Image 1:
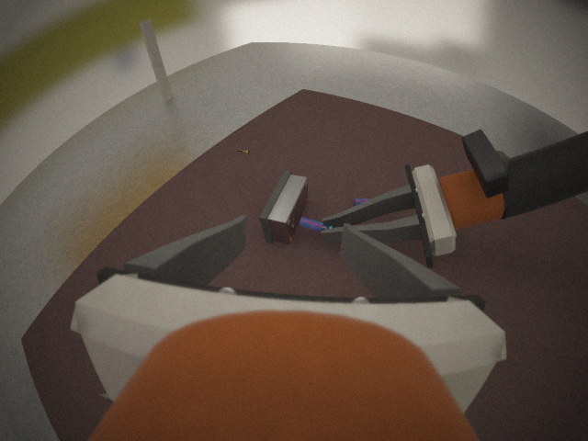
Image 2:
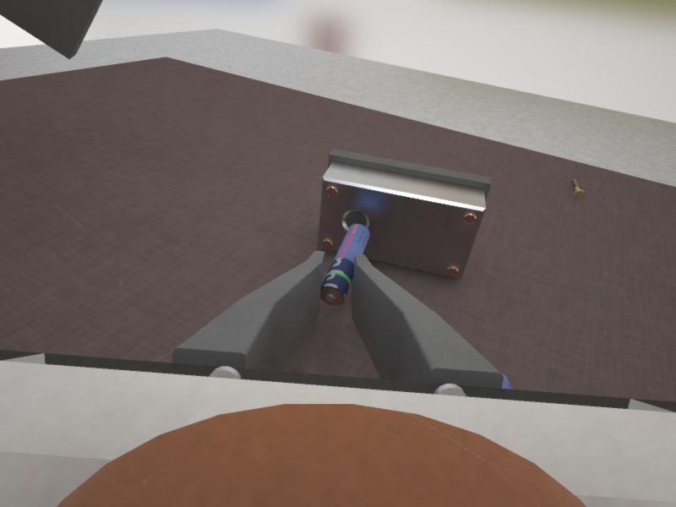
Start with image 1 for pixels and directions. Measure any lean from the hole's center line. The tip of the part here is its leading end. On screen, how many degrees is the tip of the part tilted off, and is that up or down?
4.8°, up

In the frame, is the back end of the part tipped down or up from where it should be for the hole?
down

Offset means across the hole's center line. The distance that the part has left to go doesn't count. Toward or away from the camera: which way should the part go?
Toward the camera

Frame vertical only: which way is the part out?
Toward the top

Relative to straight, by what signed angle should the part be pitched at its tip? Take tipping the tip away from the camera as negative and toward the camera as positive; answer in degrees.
-2.5°
